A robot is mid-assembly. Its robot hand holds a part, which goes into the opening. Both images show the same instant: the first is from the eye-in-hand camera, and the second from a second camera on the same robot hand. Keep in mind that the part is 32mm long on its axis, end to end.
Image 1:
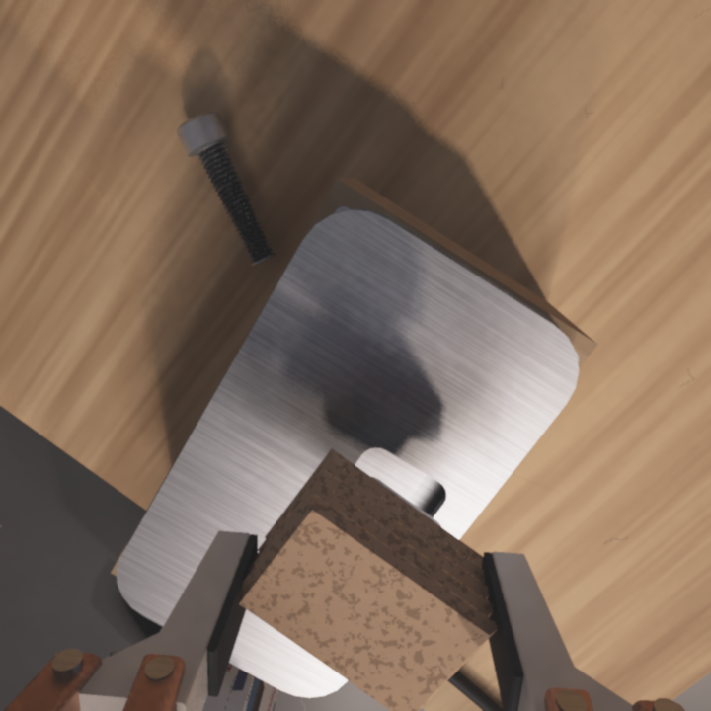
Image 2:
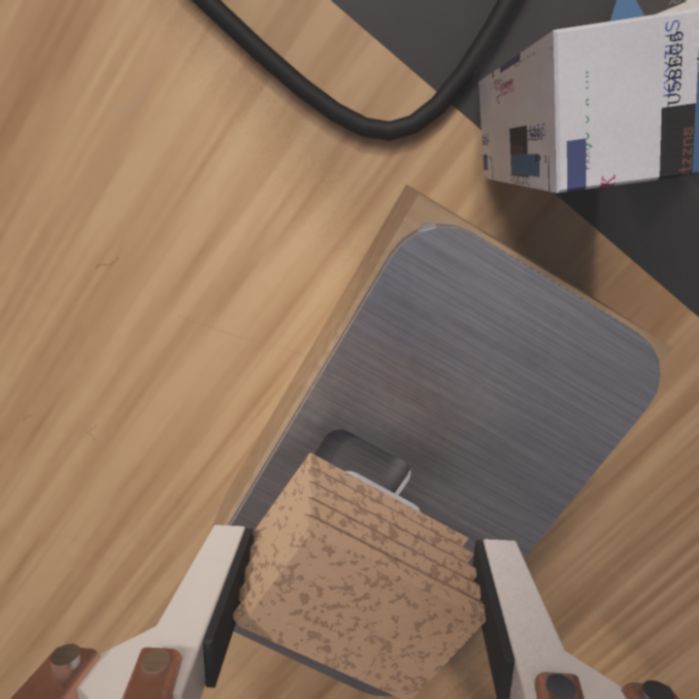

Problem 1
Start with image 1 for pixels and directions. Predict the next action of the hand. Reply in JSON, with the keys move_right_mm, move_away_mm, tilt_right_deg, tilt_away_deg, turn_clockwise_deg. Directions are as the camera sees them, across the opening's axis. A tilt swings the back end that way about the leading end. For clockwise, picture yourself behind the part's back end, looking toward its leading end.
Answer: {"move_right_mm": 1.9, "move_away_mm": 1.1, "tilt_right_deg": 4, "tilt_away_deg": 3, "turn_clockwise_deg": -3}

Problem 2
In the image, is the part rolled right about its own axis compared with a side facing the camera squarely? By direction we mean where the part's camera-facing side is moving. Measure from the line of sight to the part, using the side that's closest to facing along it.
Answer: Yes

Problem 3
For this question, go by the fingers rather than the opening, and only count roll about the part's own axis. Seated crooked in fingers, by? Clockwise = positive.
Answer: +32°

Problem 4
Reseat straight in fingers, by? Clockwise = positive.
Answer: -32°

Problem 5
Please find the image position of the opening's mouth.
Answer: (386, 502)

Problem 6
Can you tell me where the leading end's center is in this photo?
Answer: (377, 534)

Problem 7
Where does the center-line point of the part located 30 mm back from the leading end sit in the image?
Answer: (362, 613)

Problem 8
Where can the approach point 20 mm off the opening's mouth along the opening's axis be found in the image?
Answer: (384, 545)

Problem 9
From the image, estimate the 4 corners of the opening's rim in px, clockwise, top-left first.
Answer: (371, 441), (454, 490), (401, 560), (321, 514)

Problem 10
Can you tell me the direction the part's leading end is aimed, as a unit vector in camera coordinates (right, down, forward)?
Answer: [0.14, -0.24, 0.96]

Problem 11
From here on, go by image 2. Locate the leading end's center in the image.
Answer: (356, 522)

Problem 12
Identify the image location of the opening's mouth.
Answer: (351, 482)

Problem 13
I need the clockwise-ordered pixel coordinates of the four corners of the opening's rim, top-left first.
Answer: (333, 423), (417, 468), (368, 537), (287, 496)

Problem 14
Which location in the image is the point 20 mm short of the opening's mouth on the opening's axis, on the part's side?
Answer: (348, 525)

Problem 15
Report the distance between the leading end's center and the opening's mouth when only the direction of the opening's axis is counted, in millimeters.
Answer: 17 mm

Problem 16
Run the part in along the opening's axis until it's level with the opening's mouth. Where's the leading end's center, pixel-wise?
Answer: (358, 486)

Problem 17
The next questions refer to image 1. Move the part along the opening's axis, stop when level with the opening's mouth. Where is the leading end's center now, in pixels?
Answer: (379, 498)
